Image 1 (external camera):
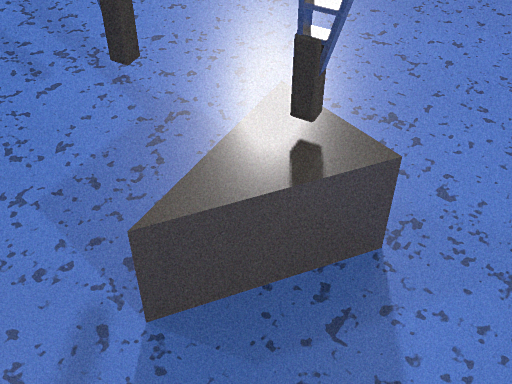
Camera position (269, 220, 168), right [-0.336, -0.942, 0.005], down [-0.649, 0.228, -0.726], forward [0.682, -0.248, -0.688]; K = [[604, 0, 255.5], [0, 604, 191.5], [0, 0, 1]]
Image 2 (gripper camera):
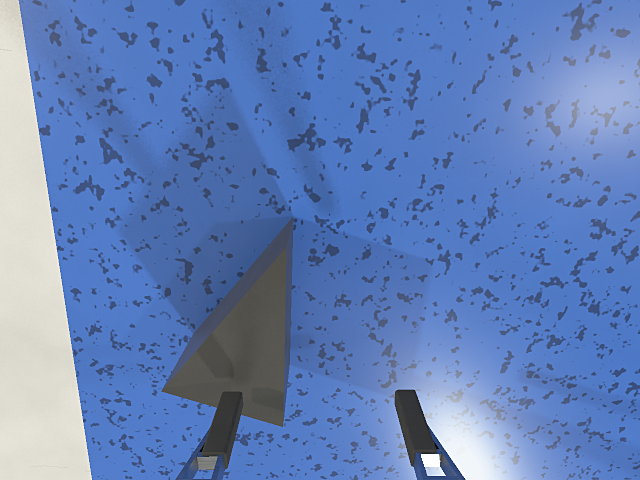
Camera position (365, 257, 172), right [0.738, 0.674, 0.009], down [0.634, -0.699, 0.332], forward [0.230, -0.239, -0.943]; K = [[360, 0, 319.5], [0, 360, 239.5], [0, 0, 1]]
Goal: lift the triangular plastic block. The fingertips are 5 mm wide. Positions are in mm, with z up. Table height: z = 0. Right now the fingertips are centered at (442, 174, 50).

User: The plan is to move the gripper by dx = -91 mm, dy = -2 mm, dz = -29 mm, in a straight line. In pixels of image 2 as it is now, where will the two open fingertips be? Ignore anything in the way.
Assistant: (91, 242) and (236, 241)

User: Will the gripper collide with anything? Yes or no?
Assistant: Yes

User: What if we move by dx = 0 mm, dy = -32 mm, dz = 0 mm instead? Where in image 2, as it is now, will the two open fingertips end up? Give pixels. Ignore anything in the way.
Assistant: (198, 440) and (343, 438)
